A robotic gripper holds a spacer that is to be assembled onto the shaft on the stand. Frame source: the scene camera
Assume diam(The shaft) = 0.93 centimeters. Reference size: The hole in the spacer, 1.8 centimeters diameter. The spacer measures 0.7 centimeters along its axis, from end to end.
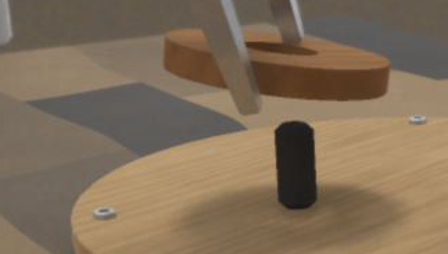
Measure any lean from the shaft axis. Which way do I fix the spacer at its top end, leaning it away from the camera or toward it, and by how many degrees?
Toward the camera, 3°

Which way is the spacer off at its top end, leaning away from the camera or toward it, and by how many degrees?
Away from the camera, 3°

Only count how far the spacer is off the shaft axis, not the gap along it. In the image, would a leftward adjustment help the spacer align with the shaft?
No

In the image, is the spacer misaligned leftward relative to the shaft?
Yes

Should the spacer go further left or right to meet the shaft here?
right

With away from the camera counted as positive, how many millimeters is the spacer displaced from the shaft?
3.9 mm

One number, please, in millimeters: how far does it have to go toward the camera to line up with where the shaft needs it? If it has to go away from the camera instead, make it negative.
+3.9 mm

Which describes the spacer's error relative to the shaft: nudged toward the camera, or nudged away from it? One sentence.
It's nudged away from the camera.

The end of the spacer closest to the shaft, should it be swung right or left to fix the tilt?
It should be swung right.
